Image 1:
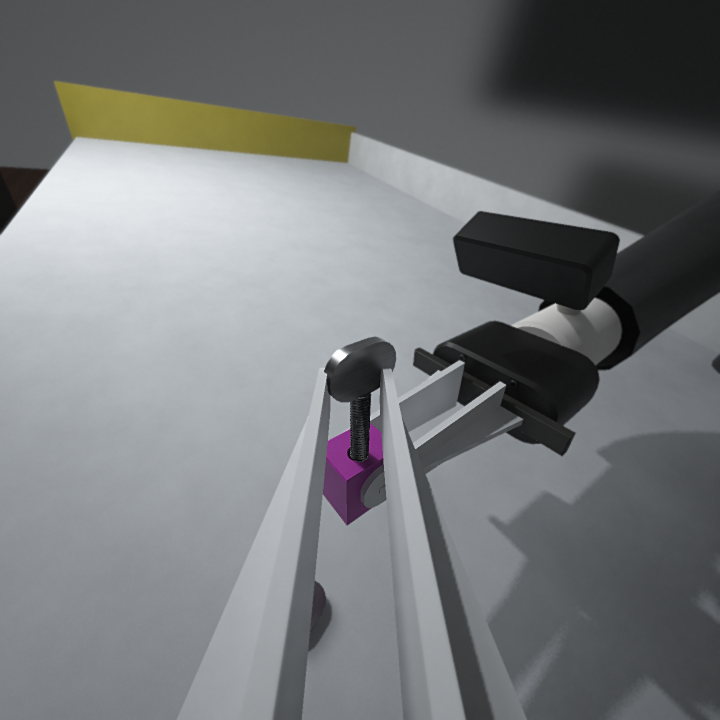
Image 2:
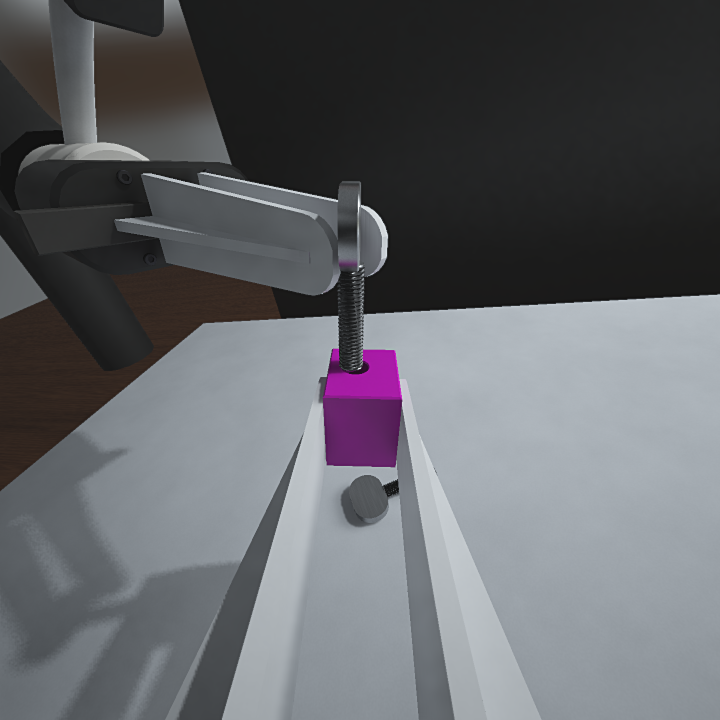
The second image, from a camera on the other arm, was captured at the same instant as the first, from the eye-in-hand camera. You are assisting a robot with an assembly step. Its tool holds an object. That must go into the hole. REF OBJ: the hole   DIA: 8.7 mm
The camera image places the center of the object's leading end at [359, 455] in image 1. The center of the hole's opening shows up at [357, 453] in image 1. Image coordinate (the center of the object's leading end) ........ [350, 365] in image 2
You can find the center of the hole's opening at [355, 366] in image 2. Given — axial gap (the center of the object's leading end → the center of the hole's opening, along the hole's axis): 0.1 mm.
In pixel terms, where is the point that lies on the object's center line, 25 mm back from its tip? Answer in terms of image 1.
[360, 409]
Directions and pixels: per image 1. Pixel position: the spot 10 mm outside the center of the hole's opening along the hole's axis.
[358, 435]
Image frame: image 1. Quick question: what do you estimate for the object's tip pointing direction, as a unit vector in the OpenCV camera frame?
[-0.01, 0.85, 0.53]
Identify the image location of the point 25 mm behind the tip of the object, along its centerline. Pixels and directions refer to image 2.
[350, 293]
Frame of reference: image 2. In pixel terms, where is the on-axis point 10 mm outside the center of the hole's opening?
[355, 339]
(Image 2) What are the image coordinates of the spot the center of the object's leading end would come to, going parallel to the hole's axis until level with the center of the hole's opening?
[350, 366]
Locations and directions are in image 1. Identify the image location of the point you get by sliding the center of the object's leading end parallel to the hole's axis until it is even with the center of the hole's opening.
[359, 455]
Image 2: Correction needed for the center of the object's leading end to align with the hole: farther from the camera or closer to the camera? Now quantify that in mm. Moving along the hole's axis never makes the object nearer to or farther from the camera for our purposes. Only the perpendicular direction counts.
0 mm
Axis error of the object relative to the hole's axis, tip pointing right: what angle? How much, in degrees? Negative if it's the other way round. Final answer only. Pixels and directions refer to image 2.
0
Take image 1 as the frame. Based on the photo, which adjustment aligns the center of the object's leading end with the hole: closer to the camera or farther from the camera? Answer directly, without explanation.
farther
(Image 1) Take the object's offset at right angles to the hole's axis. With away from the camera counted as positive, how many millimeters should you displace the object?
1 mm
